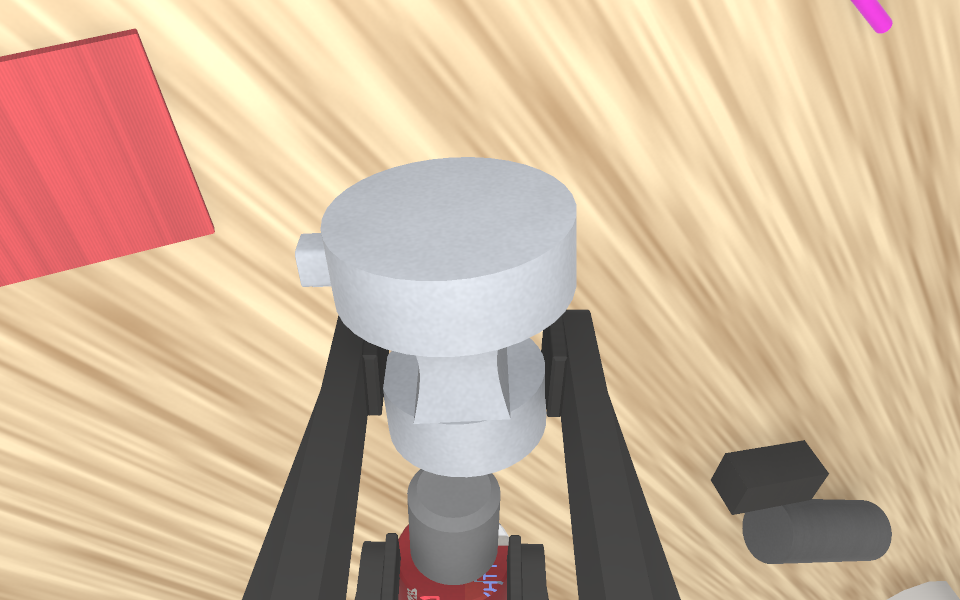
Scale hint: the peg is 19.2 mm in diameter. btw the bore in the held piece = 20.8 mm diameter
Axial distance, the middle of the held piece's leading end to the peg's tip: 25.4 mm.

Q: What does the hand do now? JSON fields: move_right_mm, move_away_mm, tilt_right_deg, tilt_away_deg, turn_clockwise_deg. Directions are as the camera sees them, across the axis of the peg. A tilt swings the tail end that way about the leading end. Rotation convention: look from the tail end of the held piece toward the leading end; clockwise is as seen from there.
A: {"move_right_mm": -2.6, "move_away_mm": 5.3, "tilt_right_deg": 4, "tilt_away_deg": -5, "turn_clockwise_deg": 0}

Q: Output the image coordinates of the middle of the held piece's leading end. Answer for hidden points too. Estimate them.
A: (467, 420)

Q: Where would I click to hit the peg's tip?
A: (453, 487)

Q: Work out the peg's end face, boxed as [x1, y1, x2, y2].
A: [416, 458, 490, 517]

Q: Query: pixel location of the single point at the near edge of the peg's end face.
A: (453, 517)

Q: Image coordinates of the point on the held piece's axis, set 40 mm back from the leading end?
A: (449, 226)

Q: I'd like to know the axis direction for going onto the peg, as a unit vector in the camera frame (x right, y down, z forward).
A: [-0.02, 0.78, 0.63]

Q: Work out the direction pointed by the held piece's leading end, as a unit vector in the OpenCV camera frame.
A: [0.06, 0.82, 0.56]

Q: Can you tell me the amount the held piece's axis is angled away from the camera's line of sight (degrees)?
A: 47.7°

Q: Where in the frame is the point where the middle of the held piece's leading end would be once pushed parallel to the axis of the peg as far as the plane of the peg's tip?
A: (466, 508)

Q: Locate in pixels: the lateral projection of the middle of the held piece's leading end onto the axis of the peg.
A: (453, 399)

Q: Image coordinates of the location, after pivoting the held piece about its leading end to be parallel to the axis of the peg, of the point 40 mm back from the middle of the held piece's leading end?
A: (470, 236)
